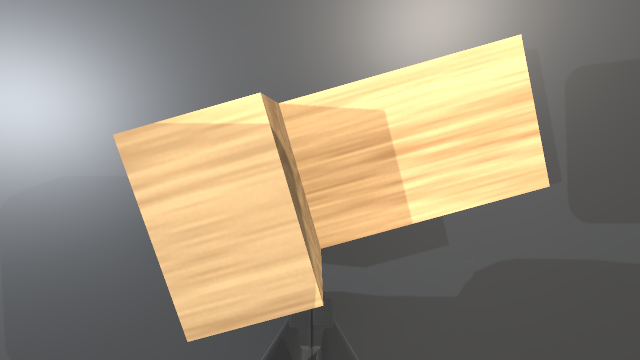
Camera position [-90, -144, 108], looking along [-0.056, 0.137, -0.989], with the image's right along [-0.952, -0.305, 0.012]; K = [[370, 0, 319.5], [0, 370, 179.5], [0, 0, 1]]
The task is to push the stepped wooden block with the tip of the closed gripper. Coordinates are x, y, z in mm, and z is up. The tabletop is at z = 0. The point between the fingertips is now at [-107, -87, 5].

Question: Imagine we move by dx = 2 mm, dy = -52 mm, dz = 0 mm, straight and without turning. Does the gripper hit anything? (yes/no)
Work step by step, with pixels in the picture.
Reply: Path of the gripper's tip: [311, 323] to [360, 155]
Height above the table: 5 mm to 5 mm
After 15 mm, a finger hits the stepped wooden block at [254, 335].
Answer: yes

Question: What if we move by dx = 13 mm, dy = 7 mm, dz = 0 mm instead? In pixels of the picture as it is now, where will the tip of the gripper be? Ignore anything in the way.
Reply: [261, 332]

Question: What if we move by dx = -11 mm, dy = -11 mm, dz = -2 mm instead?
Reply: [356, 298]
